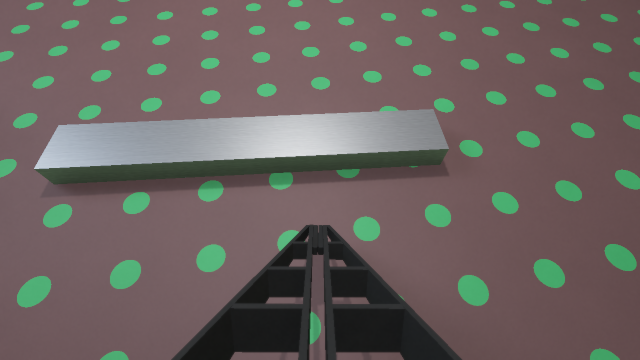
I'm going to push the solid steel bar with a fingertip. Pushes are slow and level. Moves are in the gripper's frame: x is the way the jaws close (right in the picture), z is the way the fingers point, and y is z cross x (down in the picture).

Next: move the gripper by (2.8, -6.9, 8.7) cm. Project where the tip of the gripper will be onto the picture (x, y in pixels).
(355, 93)

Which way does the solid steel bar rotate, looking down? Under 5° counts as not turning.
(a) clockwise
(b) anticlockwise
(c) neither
b

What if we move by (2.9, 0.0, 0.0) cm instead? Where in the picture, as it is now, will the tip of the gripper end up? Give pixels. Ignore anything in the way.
(370, 228)

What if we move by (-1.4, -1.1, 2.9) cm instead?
(295, 191)

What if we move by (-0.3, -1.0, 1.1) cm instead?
(312, 204)
